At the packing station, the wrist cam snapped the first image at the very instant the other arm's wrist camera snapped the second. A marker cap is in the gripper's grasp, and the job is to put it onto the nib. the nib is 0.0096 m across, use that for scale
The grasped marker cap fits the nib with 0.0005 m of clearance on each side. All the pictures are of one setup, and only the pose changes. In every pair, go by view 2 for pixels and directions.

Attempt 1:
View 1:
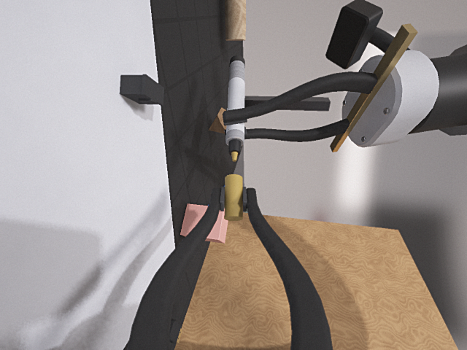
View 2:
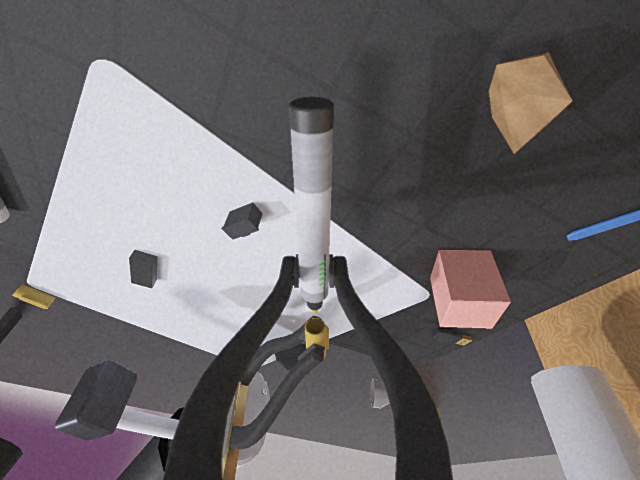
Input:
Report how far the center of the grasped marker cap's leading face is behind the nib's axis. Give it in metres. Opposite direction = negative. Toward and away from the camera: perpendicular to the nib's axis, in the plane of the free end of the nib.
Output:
0.0000
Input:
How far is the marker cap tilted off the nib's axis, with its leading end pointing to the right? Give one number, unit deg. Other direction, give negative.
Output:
-1

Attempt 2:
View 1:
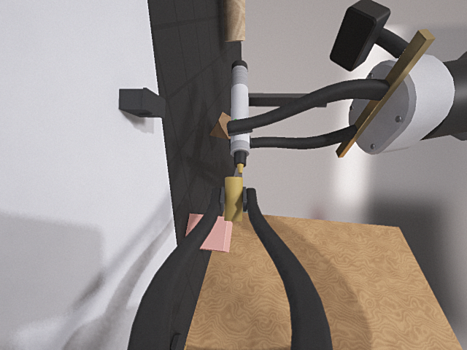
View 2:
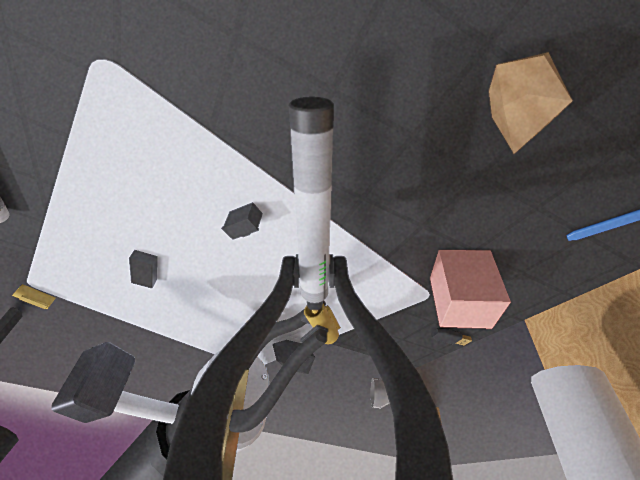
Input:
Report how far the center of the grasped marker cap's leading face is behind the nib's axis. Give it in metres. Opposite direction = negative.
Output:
0.0044
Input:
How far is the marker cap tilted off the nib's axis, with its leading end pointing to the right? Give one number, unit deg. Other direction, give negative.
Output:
-19

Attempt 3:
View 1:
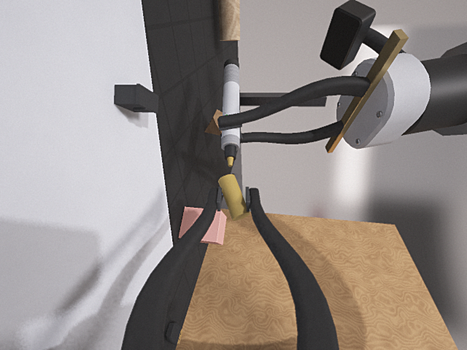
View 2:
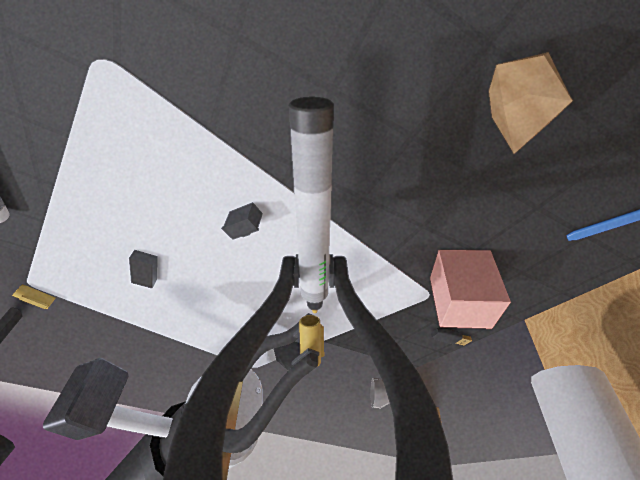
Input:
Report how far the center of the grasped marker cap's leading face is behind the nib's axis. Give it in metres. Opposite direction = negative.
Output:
0.0025
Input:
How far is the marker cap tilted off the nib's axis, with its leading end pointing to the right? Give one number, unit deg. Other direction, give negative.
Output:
0
